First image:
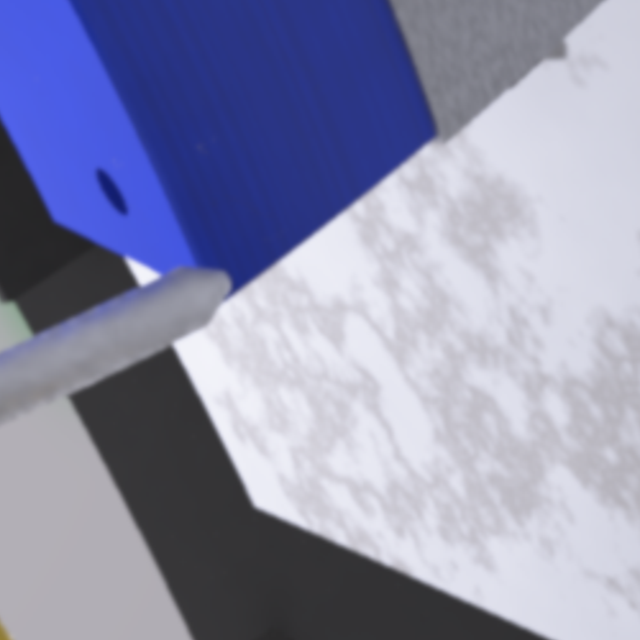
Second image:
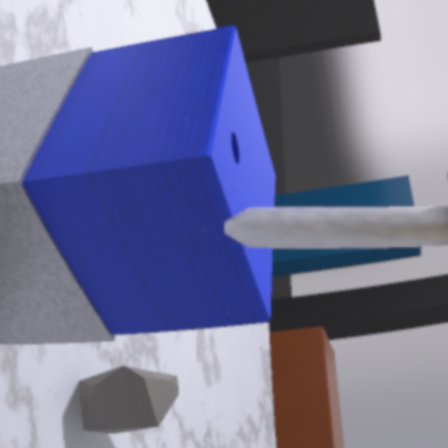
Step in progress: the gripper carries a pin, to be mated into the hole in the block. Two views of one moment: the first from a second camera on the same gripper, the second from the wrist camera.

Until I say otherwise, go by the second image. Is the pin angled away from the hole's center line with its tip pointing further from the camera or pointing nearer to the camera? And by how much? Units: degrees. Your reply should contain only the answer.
Nearer, 5 deg
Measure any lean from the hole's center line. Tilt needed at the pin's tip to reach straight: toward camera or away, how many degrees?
Away, 5°
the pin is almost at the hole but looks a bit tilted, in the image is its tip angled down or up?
its tip is angled up.
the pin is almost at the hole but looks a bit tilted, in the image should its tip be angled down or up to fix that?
its tip should be angled down.
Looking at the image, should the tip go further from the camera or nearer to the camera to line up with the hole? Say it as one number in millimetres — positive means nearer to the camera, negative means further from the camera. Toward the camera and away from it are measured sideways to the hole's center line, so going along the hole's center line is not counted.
-32.7
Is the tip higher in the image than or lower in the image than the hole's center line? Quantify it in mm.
Lower, 18.9 mm
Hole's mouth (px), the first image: (111, 192)
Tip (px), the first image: (224, 280)
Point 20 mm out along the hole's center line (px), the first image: (16, 256)
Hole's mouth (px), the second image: (235, 148)
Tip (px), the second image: (225, 227)
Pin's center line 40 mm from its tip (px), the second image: (405, 226)
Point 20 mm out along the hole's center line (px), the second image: (307, 137)
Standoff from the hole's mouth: 2.2 mm
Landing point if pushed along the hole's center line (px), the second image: (216, 228)
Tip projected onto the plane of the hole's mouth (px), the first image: (236, 272)
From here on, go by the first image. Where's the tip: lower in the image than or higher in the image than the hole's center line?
Lower
